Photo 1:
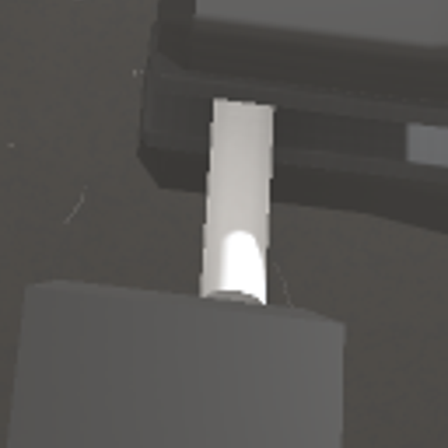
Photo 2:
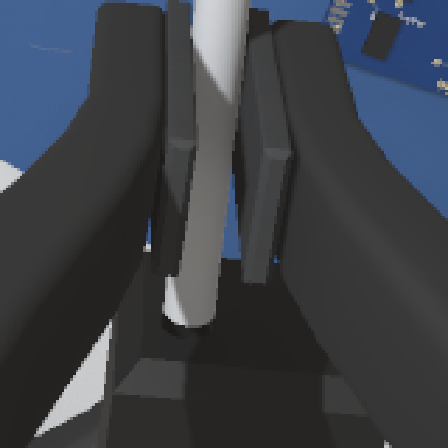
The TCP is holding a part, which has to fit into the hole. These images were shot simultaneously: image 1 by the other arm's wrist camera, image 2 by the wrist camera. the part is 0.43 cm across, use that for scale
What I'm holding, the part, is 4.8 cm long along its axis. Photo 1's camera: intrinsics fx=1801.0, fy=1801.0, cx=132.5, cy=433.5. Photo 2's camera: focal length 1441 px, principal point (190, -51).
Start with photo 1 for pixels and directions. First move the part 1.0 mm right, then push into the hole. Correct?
No. That move goes the wrong way. Shift the part 1.0 mm left. Then guide it straight in.
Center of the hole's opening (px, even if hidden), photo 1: (215, 328)
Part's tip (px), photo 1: (231, 305)
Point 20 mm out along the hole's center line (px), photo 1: (229, 92)
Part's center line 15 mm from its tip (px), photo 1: (242, 124)
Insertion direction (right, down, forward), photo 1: [-0.07, 0.89, -0.46]
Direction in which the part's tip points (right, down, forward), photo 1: [-0.08, 0.90, -0.43]
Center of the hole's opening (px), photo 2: (186, 323)
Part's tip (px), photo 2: (189, 311)
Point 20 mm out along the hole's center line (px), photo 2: (216, 116)
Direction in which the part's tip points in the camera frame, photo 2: [-0.09, 0.93, 0.35]
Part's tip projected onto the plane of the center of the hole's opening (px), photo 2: (186, 330)
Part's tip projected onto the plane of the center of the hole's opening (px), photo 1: (230, 330)
